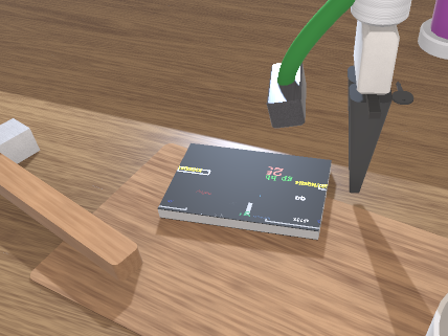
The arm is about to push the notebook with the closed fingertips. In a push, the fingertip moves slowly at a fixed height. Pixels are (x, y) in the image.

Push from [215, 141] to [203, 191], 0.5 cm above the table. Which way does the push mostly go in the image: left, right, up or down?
down

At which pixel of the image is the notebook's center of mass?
[249, 187]

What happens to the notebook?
It slides, and turns counterclockwise by about 30° (seen from above).
